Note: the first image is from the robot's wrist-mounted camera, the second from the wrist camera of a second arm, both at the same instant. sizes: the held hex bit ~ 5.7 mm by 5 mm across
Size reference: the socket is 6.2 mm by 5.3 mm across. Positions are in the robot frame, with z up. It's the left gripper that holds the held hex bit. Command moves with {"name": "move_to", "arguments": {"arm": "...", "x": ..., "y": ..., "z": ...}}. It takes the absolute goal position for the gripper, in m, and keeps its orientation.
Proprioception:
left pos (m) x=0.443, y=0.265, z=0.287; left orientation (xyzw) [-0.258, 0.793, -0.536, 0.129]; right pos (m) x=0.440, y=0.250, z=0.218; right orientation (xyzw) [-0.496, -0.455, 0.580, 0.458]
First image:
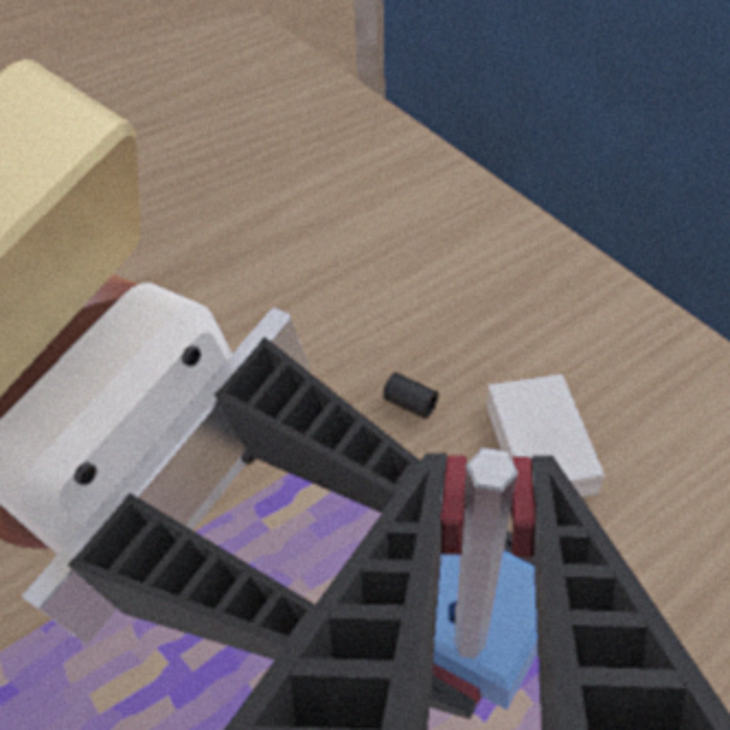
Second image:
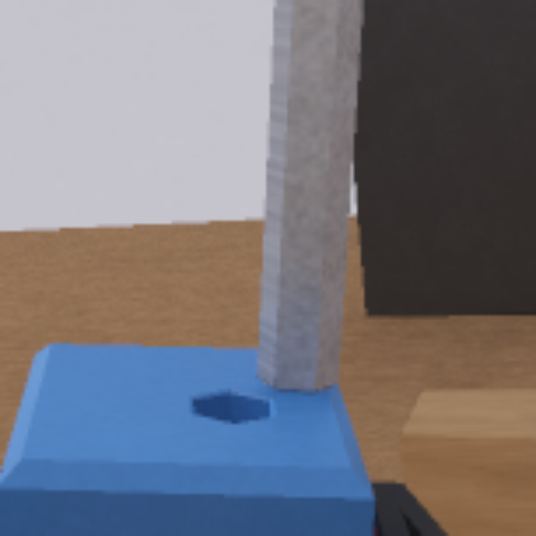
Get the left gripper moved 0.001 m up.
{"name": "move_to", "arguments": {"arm": "left", "x": 0.443, "y": 0.265, "z": 0.288}}
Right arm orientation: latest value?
[-0.496, -0.455, 0.580, 0.458]
